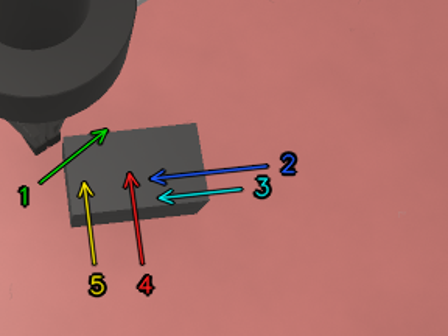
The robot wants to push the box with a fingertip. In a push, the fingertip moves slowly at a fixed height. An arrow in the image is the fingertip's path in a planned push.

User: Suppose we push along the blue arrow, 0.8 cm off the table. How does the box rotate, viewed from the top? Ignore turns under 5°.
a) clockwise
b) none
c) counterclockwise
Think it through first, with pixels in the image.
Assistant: The push goes from [266, 166] to [151, 178].
In the image, it goes mostly left.
The center of mass is at [131, 176]. Projected to the push's height, it's at [130, 180].
The push's line passes through the center of mass.
Pushing left, through the center of mass, slides it with almost no turn.
Answer: b
